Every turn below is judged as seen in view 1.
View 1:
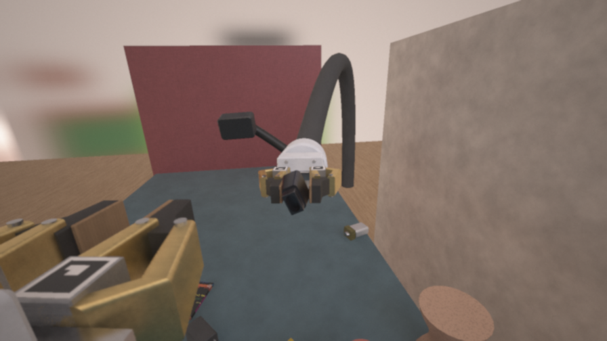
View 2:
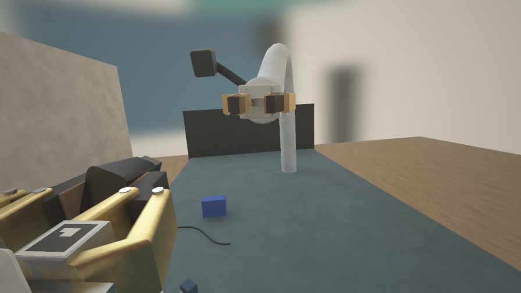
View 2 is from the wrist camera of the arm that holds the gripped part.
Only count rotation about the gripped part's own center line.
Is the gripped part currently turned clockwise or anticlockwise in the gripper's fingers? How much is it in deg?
anticlockwise, 23 degrees
